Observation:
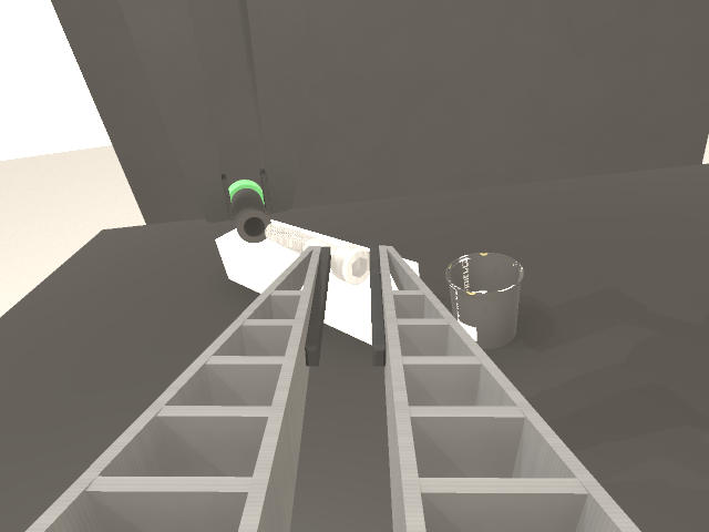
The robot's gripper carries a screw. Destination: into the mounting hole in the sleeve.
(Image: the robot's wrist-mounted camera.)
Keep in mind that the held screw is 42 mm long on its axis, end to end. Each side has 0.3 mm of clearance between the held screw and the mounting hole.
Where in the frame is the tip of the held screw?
(273, 231)

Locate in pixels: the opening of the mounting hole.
(254, 227)

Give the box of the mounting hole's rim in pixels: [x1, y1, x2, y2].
[243, 217, 264, 236]

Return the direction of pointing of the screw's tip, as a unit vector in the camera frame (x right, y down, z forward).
[-0.62, -0.26, 0.75]

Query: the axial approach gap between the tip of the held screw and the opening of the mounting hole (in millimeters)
8.4 mm

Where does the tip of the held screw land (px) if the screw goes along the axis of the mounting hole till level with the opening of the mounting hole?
(269, 222)

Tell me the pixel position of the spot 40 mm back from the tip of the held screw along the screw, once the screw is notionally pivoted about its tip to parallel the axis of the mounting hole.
(297, 289)

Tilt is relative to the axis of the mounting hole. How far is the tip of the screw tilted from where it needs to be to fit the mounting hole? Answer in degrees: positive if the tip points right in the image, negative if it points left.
-22°

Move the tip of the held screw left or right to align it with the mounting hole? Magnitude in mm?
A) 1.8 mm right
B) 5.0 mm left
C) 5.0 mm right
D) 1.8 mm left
B

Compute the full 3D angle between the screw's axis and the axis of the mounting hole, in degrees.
22°
